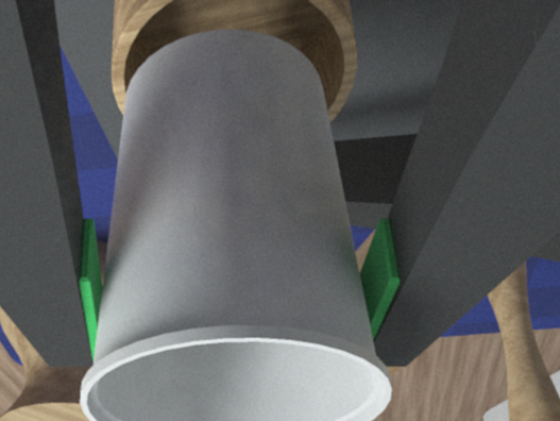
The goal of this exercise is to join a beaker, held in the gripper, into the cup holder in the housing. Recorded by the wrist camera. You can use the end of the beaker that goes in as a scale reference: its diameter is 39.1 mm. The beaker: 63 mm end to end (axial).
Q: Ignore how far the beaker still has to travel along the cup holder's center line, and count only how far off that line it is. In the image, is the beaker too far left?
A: Yes

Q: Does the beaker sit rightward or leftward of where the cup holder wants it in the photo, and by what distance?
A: Leftward, 2.2 mm

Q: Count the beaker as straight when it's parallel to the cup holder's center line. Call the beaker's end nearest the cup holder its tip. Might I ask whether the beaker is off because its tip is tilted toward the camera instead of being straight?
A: Yes

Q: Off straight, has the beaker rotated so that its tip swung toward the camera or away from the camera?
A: Toward the camera

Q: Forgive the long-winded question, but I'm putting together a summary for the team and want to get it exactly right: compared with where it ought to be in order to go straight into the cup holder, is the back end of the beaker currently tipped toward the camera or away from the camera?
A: Away

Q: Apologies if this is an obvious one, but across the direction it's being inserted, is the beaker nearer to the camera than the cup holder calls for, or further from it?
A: further
